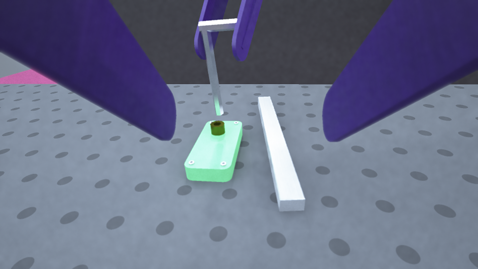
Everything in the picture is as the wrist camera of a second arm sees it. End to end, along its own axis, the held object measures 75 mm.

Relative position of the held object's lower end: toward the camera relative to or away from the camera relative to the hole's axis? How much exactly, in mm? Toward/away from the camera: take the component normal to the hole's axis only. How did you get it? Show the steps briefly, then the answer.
Tip at (219, 113), hole at (217, 123)
Gap along the axis ≈ 9.8 mm
Pushed straight in, it lands at (220, 123)
Its miss has a component of 0.3 px toward the camera
Scale that way ≈ 0.5 px/mm
Offset = 0.3 / 0.5 = 0.6 mm
Final answer: toward, 0.6 mm
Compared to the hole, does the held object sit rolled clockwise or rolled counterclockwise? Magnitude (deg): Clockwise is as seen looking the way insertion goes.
Can't tell exactly from this view: somewhere between 36 degrees clockwise and 20 degrees counterclockwise. I'd look again from closer, or from another side.
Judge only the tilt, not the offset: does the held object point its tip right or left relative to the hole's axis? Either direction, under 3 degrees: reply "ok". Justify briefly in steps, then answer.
Tip at (219, 113)
50 mm back along its center line: (209, 56)
If it were straight, that would be at (213, 54)
The difference has a component of 4.2 px left
At about 1.31 px/mm, that's 4.2 / 1.31 = 3.2 mm
Its top leans asin(3.2 / 50) = 4° that way, so its tip points right
Final answer: right
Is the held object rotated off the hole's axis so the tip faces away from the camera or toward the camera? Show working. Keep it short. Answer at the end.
If it were straight, the held object would be seen about 66° from end-on
It's seen about 61° from end-on
Its top leans 66 - 61 = 5° toward the camera, so its tip points away from the camera
Final answer: away
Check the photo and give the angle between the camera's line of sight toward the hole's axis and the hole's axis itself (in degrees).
64 degrees
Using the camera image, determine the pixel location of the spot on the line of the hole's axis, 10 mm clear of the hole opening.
(216, 113)
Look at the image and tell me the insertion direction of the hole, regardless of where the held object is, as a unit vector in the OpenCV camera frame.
[0.05, 0.87, 0.49]
